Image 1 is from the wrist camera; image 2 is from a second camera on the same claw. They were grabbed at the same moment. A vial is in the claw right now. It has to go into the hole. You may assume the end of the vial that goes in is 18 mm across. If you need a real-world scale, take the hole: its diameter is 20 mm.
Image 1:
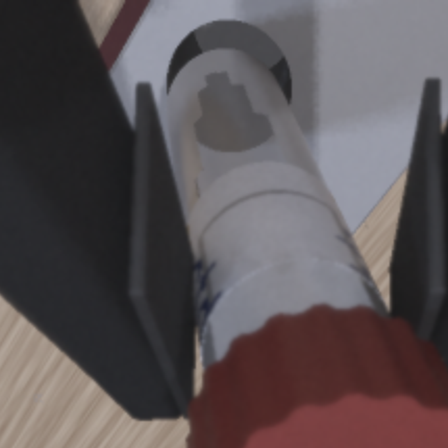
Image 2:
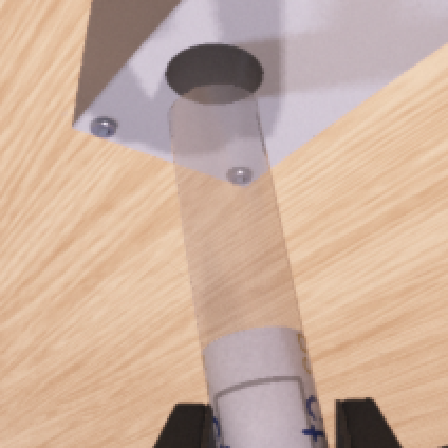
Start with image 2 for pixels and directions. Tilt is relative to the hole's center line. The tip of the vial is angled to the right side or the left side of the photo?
It is angled to the left side.
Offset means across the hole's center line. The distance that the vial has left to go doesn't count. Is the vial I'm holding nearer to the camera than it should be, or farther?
It's farther than it should be.
